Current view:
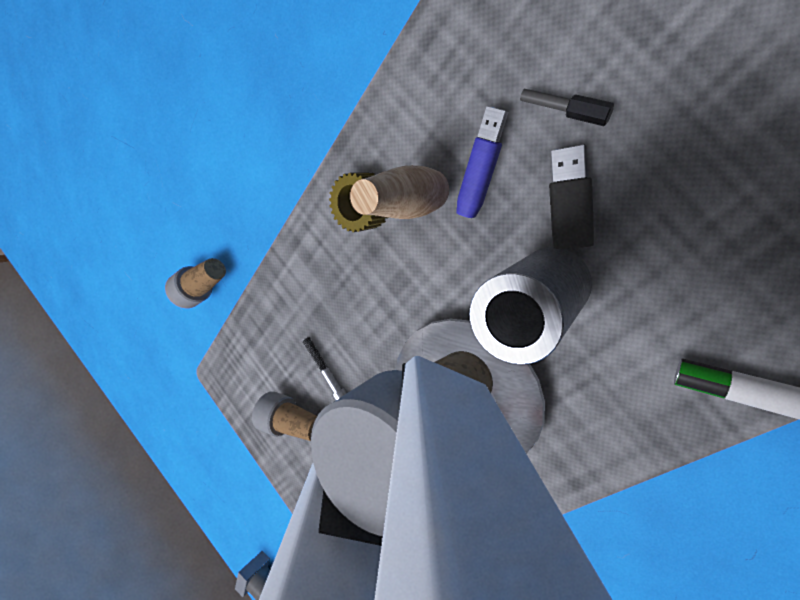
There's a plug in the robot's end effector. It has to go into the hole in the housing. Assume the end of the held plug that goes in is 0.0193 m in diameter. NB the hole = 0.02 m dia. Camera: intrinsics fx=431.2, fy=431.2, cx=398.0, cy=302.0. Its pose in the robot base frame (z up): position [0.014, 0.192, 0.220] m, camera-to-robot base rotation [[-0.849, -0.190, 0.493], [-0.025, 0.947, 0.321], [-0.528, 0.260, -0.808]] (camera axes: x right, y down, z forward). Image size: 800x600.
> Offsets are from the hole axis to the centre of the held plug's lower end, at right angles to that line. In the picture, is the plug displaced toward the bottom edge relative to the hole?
Yes
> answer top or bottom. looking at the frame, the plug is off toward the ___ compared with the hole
bottom
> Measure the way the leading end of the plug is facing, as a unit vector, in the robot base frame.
[0.00, 0.04, -1.00]
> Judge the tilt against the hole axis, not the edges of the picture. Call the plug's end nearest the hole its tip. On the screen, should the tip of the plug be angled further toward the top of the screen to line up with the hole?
Yes
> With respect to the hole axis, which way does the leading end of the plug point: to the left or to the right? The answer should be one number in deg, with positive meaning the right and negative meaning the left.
0
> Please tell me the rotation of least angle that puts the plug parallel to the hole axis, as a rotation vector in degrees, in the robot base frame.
[-2, 0, 0]
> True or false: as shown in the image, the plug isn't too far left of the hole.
False
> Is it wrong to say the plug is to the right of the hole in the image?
Yes
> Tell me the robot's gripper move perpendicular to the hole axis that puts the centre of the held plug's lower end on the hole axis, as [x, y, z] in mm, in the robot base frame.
[-0.8, -5.3, 0.0]
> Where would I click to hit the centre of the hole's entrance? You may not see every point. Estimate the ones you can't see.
[513, 319]
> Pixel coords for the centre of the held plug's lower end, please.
[465, 378]
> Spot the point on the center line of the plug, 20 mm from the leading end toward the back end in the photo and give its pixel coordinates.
[430, 410]
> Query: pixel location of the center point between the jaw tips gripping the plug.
[398, 409]
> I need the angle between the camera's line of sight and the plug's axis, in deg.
33
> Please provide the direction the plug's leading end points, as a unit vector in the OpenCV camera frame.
[0.53, -0.23, 0.82]
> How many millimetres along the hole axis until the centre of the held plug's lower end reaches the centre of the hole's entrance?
37 mm
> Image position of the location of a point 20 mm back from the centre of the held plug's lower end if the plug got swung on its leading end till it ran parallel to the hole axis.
[430, 413]
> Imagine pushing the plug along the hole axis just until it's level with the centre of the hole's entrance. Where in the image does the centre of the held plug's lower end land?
[509, 334]
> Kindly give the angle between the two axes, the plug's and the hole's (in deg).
2
